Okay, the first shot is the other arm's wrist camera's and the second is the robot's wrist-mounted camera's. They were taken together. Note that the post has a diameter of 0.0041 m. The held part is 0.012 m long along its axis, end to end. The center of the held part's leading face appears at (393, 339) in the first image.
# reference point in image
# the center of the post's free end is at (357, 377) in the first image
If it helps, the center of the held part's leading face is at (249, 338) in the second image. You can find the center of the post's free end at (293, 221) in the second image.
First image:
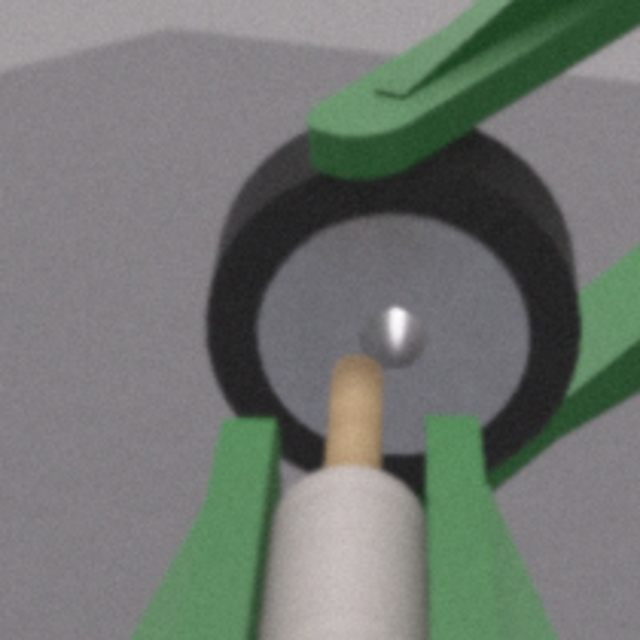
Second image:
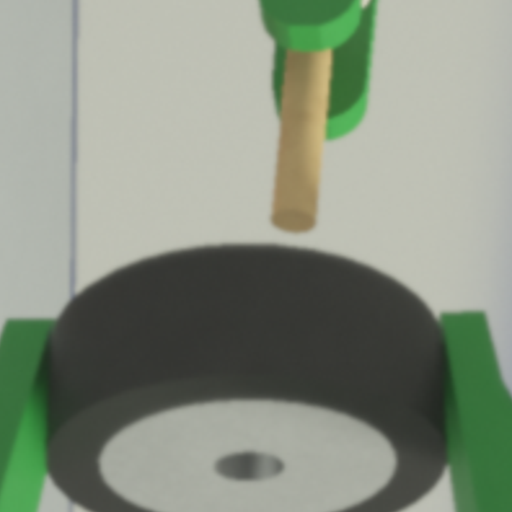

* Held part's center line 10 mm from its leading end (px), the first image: (396, 285)
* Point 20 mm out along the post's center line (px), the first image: (362, 283)
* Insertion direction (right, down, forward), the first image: [0.05, 0.43, -0.90]
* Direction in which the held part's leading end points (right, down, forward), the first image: [0.03, 0.51, -0.86]
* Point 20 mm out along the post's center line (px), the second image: (274, 427)
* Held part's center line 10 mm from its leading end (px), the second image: (249, 447)
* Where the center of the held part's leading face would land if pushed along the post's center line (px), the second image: (262, 204)
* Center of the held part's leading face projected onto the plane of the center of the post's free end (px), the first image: (393, 405)
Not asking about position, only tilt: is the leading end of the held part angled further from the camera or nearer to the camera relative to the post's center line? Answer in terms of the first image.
Further
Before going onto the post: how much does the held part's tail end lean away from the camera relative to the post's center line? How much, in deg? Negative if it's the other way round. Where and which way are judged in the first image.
-5.3
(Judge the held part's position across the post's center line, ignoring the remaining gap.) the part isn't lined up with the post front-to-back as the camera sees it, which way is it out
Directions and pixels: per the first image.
back, away from the camera
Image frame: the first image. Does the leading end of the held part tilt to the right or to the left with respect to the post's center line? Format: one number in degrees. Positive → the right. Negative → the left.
-0.8
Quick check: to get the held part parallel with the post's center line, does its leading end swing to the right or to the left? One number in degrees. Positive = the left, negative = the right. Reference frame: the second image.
-5.1
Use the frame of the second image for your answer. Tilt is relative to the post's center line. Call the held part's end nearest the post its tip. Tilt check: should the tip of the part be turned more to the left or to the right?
right
